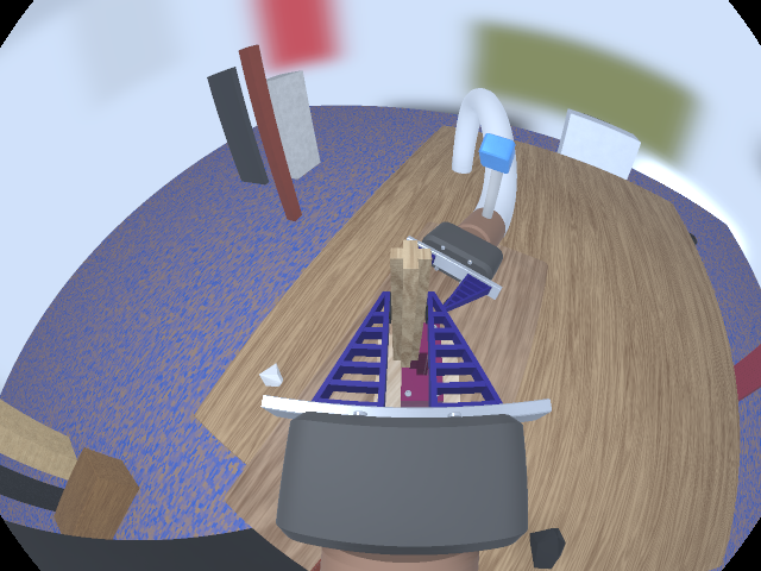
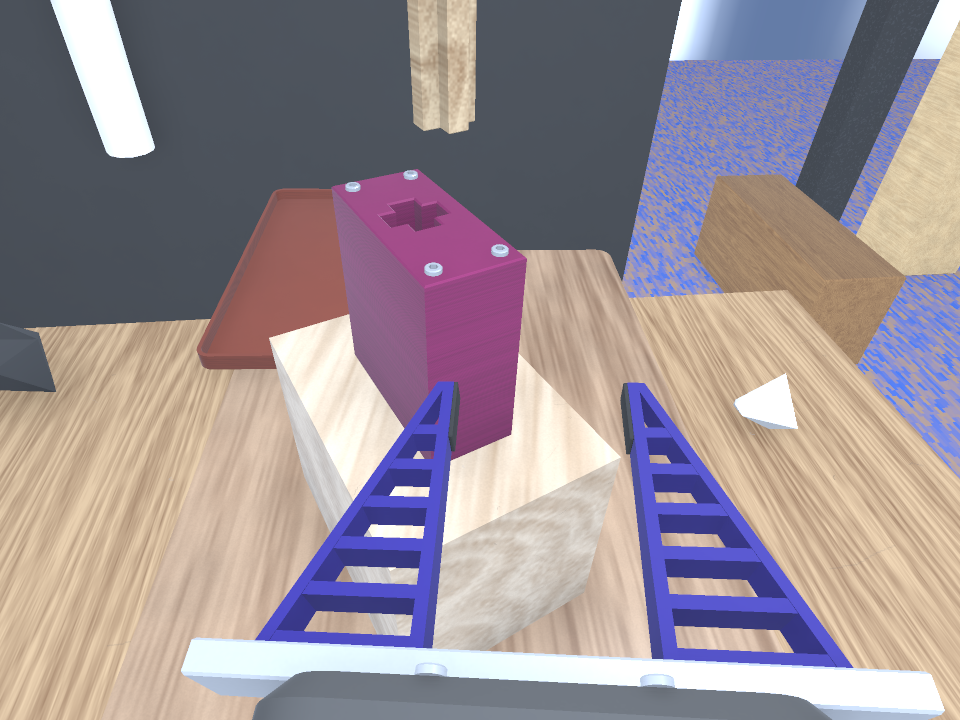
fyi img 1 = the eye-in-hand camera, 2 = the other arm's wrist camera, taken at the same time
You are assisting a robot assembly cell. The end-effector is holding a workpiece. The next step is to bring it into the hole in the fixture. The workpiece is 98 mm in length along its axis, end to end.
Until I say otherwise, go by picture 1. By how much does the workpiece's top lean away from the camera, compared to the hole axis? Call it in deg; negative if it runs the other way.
1
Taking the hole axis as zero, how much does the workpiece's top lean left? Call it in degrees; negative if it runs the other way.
-1
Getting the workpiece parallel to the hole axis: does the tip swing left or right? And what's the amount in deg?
right, 1°
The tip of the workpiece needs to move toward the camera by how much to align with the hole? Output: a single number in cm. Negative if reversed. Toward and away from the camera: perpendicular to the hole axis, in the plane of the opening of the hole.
-0.62
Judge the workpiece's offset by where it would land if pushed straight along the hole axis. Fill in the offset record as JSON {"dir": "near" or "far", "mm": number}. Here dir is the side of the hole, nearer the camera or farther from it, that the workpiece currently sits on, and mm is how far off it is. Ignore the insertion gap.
{"dir": "near", "mm": 6.2}
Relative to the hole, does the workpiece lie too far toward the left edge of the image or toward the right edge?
It lies too far toward the left edge.
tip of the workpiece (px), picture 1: (405, 356)
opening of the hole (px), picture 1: (422, 363)
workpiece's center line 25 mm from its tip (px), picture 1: (406, 339)
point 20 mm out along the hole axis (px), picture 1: (424, 352)
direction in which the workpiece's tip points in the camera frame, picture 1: [0.05, 0.65, 0.76]
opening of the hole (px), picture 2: (414, 213)
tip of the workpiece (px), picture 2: (444, 123)
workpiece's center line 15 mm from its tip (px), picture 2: (443, 68)
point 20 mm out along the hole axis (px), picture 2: (411, 149)
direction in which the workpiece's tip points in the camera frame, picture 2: [-0.02, 0.75, 0.66]
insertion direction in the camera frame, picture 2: [-0.03, 0.76, 0.65]
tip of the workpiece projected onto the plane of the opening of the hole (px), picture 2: (445, 198)
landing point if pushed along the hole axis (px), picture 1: (405, 369)
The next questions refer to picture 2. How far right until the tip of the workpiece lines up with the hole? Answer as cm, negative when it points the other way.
-0.97
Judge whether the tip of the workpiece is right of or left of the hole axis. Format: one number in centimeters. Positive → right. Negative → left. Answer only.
0.97
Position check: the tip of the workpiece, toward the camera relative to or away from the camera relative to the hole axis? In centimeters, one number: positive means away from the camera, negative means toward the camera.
1.05
